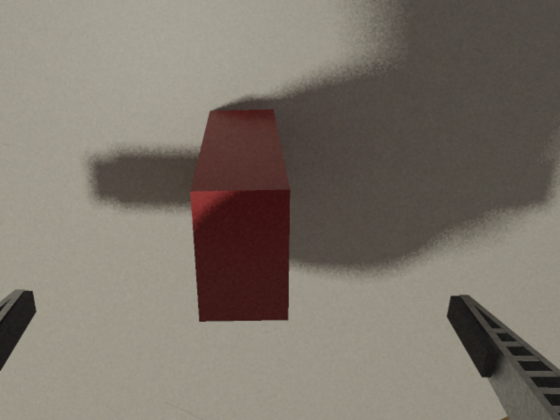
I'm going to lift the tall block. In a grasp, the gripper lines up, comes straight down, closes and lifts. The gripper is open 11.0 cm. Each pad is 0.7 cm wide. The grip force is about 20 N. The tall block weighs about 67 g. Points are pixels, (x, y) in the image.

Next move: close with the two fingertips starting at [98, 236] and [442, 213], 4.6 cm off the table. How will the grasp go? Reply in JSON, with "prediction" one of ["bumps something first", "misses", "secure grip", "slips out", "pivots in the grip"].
{"prediction": "secure grip"}
